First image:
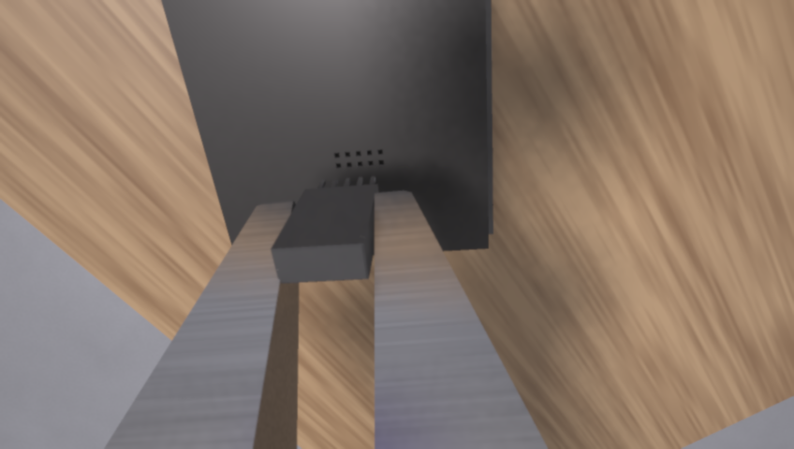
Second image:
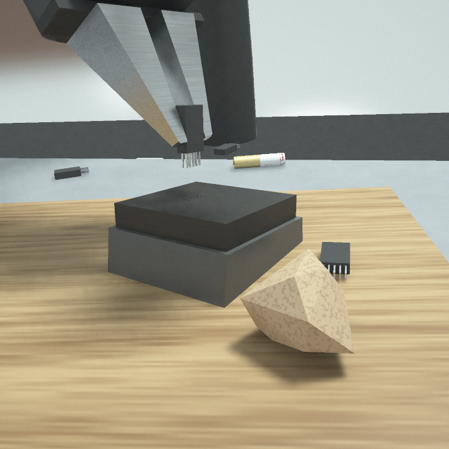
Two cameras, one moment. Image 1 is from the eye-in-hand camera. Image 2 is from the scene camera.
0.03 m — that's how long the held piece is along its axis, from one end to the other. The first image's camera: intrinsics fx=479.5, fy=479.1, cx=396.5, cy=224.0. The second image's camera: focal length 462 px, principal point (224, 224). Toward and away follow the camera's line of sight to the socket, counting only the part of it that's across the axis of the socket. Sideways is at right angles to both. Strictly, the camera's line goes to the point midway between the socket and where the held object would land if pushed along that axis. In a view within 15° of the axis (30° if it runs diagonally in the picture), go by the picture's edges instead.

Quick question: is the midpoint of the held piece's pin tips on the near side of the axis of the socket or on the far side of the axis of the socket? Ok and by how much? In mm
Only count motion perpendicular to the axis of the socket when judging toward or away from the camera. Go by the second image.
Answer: 0.1 mm to the near side
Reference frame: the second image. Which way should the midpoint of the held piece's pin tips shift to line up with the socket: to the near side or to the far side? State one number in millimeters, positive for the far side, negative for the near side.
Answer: 0.1
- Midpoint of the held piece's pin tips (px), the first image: (349, 185)
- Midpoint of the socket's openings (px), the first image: (359, 159)
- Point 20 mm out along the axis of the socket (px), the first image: (346, 192)
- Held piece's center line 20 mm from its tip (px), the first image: (332, 232)
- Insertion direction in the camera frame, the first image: [0.06, -0.45, 0.89]
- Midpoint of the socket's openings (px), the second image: (192, 198)
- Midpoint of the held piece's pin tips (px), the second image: (191, 166)
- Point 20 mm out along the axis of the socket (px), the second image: (191, 159)
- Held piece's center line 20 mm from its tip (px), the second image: (190, 126)
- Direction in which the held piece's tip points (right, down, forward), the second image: [0.01, 0.96, 0.28]
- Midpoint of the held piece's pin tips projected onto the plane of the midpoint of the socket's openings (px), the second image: (192, 198)
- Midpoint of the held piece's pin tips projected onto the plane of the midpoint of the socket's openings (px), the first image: (359, 159)
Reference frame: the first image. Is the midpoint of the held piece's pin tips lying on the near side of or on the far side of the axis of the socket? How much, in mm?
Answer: 0.0 mm
